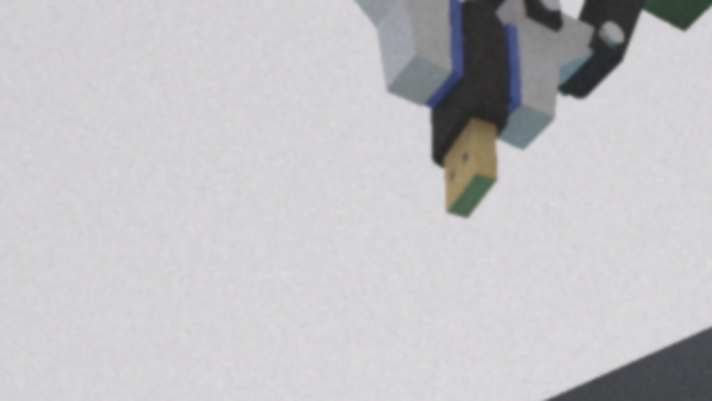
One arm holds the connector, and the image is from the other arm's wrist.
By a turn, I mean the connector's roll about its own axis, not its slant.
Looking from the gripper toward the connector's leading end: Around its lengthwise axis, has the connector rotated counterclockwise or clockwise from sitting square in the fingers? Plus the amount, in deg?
7° clockwise
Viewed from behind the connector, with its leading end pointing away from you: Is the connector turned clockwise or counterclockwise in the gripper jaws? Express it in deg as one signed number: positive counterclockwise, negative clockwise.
-7
